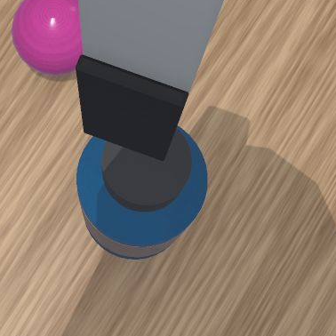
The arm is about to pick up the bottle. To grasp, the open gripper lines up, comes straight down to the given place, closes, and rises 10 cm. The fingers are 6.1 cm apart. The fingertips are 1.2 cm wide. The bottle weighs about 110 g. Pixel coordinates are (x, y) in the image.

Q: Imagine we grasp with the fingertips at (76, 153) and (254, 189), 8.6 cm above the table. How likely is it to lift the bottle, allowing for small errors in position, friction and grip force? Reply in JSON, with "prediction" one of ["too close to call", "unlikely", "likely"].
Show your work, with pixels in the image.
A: Way in: clear.
The fingers overlap it by 2.1 cm from their tips.
Width at the pads: 3.1 cm
Once gripped, the pads press on it about 30° from head-on.
Weight: about 110 g
Center of mass: (138, 191), 0.2 cm horizontally from the middle of where it's gripped
The pads can hold that.
Answer: {"prediction": "likely"}
